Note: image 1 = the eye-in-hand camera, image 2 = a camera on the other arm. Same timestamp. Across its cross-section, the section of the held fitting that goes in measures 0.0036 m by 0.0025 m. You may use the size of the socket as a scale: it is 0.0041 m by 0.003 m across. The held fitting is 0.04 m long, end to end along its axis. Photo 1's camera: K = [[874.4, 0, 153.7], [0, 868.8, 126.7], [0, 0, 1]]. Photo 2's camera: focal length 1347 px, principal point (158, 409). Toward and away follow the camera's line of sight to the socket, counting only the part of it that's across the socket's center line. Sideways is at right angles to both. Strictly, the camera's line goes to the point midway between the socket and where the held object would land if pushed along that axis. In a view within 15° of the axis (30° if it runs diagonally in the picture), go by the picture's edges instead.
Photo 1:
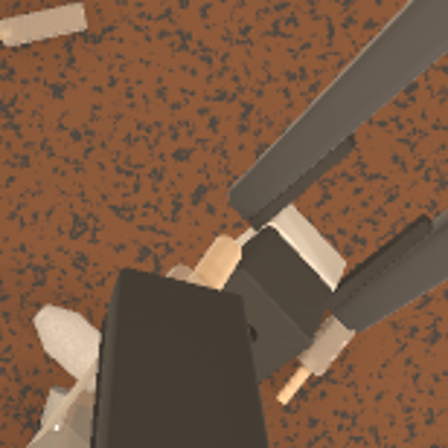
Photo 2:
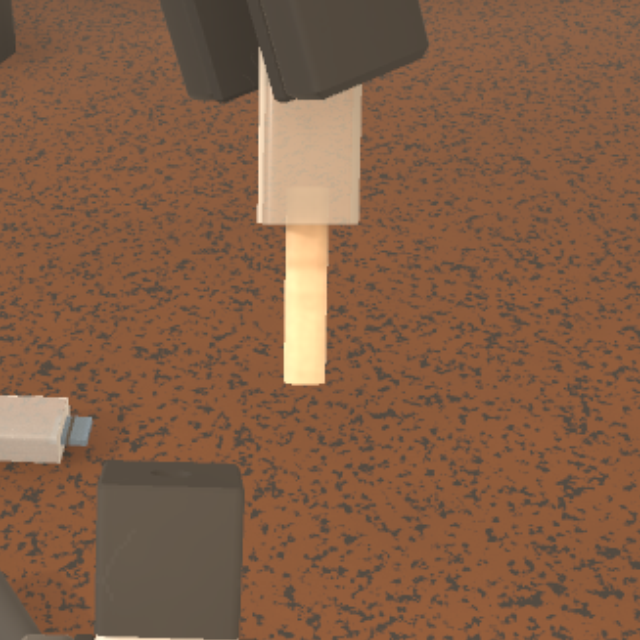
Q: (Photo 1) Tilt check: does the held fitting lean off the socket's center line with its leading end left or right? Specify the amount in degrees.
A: 1° left
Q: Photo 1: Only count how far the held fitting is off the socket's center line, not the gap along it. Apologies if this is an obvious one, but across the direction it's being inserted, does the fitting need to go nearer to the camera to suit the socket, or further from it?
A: further
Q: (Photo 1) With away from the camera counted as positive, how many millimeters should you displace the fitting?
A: 16.3 mm
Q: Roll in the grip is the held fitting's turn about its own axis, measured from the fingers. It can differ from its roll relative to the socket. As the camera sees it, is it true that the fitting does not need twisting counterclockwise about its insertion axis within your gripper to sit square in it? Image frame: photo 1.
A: No
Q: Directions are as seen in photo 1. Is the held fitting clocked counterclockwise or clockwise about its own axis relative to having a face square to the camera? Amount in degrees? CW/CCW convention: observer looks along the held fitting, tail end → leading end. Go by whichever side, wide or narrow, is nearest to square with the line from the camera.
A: Can't tell exactly from this view: probably between 36° clockwise and 5° clockwise. A closer look or another angle would help.
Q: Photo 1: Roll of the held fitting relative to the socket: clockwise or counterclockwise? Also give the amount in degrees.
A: Unclear from this view: somewhere between 16° clockwise and 15° counterclockwise. I'd look again from closer, or from another side.
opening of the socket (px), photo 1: (243, 330)
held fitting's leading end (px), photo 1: (228, 247)
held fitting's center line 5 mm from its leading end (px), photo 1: (215, 267)
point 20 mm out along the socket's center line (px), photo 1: (192, 419)
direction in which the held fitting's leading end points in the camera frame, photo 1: [0.37, -0.32, 0.87]
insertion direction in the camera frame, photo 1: [0.38, -0.30, 0.88]
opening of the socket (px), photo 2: (171, 473)
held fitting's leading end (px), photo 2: (304, 382)
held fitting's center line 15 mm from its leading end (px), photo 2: (307, 207)
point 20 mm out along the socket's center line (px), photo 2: (177, 268)
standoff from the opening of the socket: 11.1 mm
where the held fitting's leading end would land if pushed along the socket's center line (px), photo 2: (298, 508)
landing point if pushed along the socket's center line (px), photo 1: (255, 210)
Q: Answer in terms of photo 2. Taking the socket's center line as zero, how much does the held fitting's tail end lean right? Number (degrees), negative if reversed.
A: -1
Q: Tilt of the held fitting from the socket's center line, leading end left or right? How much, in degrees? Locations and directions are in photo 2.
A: 1° right
